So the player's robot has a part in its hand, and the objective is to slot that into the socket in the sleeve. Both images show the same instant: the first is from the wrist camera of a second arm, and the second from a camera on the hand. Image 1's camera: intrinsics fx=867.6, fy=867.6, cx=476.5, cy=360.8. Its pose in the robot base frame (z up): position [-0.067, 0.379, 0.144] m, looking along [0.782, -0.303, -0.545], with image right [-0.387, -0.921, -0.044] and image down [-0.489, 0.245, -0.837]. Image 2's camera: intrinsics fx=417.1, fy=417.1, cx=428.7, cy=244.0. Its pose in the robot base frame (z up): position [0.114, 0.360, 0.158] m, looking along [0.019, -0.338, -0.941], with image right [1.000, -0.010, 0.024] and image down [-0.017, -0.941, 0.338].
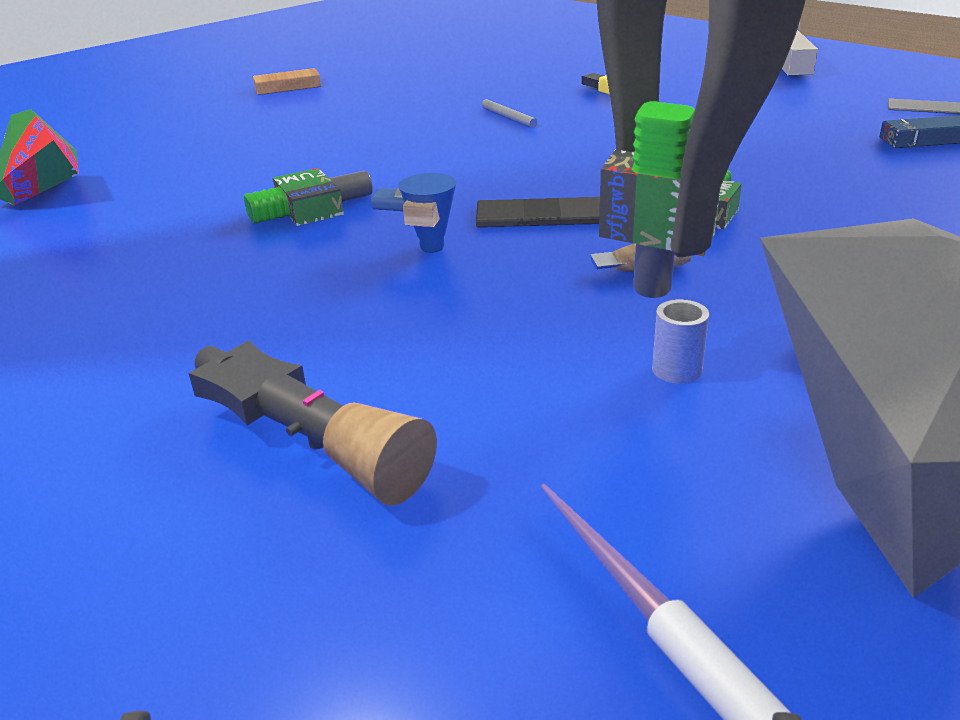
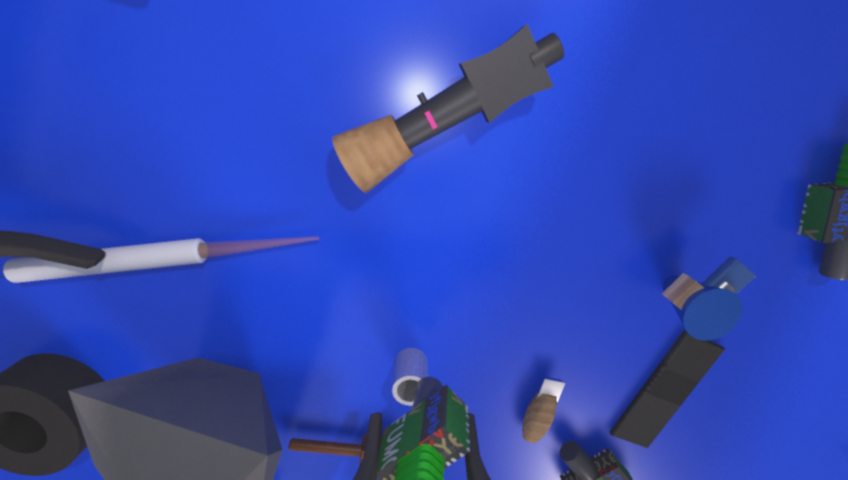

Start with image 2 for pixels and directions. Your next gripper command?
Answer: Swing the part's tail end 6° right and 4° away from the camera, pivoting on its tip. Shift the part 8 mm left and 6 mm away from the camera. Then slide it straight in.
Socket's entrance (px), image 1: x=682, y=312
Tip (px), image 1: x=652, y=287
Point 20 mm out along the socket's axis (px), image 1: x=689, y=247
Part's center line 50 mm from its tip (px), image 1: x=665, y=121
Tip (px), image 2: x=429, y=388
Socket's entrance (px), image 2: x=410, y=390
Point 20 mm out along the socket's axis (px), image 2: x=409, y=428
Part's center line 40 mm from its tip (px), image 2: x=419, y=469
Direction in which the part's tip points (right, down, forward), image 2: [0.08, -0.28, 0.96]
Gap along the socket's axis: 5 mm
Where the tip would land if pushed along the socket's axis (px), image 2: x=429, y=379
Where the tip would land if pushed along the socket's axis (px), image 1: x=651, y=304
